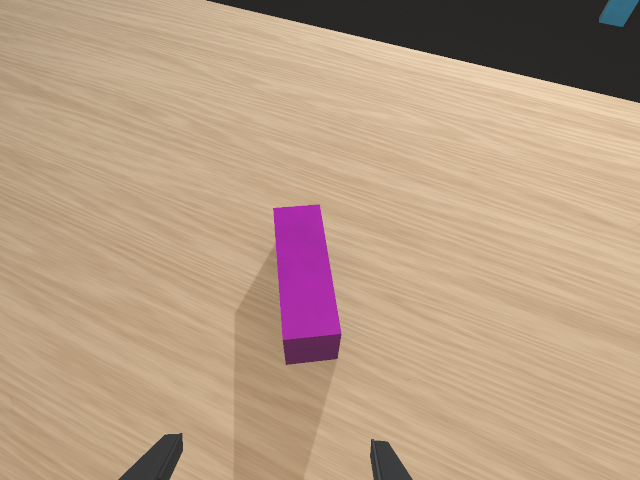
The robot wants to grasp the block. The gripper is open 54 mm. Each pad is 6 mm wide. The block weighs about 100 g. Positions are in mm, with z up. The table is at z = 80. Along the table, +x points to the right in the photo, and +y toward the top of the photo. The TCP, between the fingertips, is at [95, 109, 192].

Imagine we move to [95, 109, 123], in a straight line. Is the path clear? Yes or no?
Yes

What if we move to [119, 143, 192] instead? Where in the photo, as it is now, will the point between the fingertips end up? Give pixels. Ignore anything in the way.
[353, 334]

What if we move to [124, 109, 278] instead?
[476, 300]

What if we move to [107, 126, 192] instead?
[318, 384]

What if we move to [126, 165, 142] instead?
[357, 335]
